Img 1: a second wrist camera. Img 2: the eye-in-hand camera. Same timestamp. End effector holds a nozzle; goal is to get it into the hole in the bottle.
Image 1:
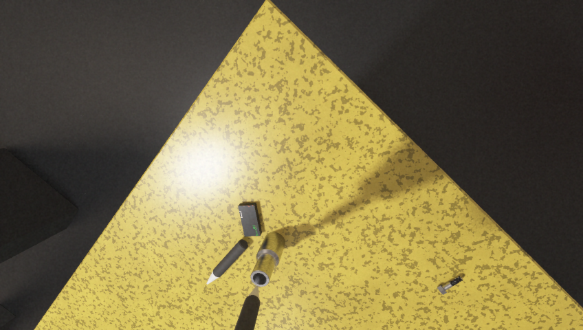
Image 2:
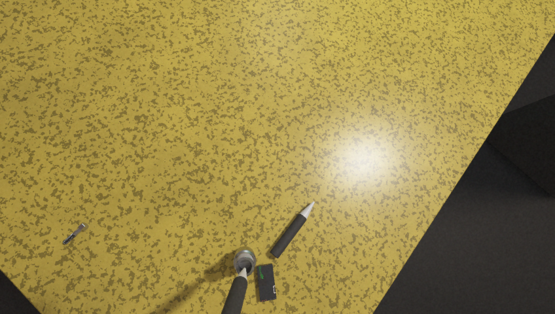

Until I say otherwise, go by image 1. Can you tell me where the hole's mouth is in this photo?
[259, 278]
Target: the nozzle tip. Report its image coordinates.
[257, 286]
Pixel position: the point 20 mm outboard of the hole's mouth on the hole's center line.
[252, 296]
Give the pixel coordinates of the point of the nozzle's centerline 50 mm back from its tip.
[245, 325]
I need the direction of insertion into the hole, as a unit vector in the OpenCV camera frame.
[0.17, -0.29, 0.94]
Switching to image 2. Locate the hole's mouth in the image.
[245, 266]
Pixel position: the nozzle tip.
[244, 268]
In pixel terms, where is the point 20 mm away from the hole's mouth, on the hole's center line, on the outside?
[245, 271]
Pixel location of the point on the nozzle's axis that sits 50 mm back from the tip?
[233, 304]
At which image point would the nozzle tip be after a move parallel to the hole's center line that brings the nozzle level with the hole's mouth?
[244, 266]
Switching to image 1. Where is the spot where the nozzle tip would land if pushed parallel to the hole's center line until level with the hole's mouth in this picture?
[260, 278]
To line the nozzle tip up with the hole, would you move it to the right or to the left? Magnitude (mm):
left, 0.4 mm
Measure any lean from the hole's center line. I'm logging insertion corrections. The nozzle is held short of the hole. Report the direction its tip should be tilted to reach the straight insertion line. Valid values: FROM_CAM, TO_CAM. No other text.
TO_CAM
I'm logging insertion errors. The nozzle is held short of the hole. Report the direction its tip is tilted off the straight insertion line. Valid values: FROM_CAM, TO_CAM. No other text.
FROM_CAM
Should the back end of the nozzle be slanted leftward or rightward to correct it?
It should be slanted leftward.
